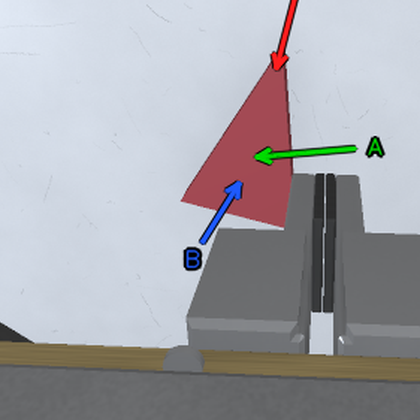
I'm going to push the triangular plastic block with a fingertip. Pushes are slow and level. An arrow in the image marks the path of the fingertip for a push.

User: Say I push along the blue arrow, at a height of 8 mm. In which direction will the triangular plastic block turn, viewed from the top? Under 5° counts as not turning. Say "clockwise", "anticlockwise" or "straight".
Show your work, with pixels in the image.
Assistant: The push goes from (202, 241) to (238, 183).
In the image, it goes mostly up.
The center of mass is at (253, 158).
The push's line passes through the center of mass.
Pushing up, through the center of mass, slides it with almost no turn.
Answer: straight
